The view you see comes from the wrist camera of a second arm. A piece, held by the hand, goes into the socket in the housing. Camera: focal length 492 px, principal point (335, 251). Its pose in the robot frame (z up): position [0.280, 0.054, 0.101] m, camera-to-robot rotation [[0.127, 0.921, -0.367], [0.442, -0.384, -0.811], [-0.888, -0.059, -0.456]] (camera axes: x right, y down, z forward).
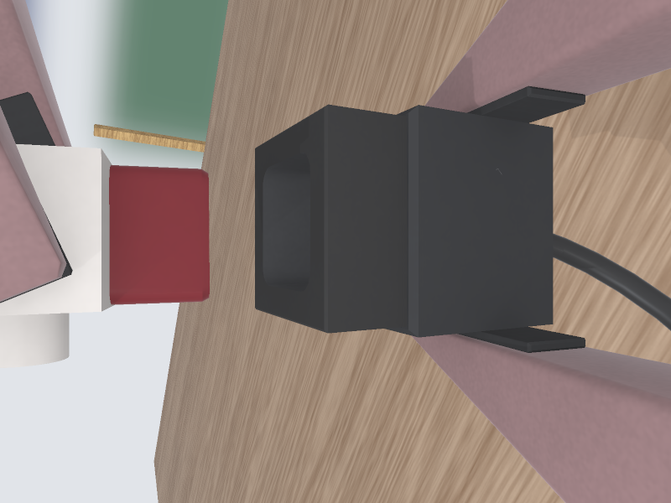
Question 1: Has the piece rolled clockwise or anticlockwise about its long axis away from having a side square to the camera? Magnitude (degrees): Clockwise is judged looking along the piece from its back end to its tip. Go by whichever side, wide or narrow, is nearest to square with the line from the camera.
anticlockwise, 3.6°
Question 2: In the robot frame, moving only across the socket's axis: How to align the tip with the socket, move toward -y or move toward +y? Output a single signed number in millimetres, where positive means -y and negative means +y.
-1
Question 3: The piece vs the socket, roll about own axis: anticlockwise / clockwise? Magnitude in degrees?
anticlockwise, 2.1°
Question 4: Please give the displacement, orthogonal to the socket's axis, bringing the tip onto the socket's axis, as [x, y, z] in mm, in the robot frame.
[-2.1, 1.4, 0.1]
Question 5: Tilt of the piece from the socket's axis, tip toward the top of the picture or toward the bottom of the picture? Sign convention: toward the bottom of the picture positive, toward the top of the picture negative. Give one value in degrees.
-0.8
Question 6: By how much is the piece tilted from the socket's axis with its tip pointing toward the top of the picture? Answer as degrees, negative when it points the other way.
0.8
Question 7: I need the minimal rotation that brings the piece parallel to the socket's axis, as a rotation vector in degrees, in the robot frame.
[-9, 3, 1]
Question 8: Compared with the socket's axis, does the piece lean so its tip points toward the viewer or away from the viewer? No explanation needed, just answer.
toward
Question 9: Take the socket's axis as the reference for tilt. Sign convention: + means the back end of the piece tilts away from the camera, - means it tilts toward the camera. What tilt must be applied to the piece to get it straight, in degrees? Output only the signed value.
-9.9
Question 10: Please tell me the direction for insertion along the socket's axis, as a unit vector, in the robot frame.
[-0.05, 0.02, -1.00]
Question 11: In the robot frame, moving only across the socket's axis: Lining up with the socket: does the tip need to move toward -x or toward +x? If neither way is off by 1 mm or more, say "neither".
-x
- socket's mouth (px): (283, 224)
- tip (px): (206, 238)
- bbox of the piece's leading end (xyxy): [203, 170, 209, 298]
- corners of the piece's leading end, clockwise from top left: (208, 170), (209, 298), (204, 293), (203, 190)
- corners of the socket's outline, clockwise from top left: (262, 169), (310, 148), (310, 293), (262, 284)
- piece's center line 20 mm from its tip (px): (63, 237)
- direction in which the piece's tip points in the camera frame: [0.95, -0.01, 0.30]
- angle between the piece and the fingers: 66.9°
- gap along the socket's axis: 13 mm
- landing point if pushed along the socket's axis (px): (282, 239)
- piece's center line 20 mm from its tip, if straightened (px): (60, 236)
